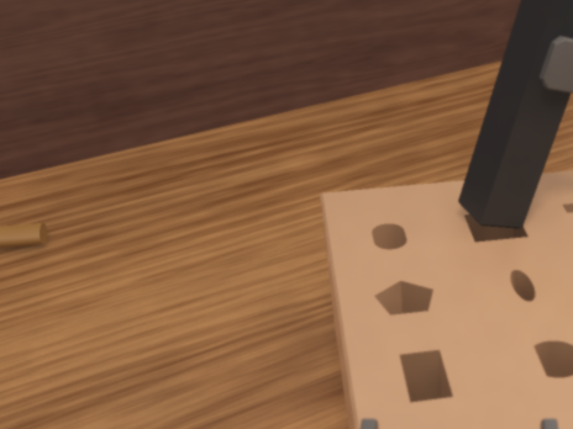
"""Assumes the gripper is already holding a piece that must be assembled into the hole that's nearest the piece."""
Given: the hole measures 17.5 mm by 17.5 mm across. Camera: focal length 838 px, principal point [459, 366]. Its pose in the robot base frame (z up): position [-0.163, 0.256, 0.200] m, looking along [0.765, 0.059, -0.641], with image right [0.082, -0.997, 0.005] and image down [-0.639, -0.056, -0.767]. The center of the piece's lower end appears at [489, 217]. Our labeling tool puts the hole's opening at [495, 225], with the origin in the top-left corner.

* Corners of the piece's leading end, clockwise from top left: [461, 205], [496, 209], [517, 228], [480, 225]
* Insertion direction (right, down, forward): [0.00, 0.77, 0.64]
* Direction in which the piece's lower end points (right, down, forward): [-0.29, 0.82, 0.50]
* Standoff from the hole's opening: 2.4 mm
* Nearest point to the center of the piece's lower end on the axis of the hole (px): [495, 219]
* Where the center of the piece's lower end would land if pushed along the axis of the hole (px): [488, 223]

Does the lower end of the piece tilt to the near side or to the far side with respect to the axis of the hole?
Near side

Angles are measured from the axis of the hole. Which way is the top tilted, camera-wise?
Away from the camera.

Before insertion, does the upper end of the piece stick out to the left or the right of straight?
right

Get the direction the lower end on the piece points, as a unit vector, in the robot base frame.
[-0.17, 0.27, -0.95]

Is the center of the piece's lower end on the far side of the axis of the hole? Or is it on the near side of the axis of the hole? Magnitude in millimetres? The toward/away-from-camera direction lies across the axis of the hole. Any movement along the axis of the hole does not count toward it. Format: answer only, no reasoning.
Far side, 1.1 mm

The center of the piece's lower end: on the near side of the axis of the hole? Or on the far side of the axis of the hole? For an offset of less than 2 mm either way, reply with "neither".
neither

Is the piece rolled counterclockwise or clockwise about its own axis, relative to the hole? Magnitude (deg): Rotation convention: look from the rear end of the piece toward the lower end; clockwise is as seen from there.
Counterclockwise, 15 deg

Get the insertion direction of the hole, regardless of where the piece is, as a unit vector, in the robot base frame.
[0.00, 0.00, -1.00]

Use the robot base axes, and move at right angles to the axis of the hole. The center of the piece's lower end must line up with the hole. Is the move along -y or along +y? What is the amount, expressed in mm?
-y, 2.2 mm

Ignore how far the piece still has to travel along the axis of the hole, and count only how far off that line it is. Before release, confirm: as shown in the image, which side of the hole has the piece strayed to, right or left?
Left

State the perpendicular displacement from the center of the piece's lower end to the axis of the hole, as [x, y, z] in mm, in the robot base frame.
[-1.0, -2.2, 0.0]

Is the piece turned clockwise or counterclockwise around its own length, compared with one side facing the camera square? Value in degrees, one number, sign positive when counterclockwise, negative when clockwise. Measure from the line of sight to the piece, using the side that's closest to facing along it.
+36
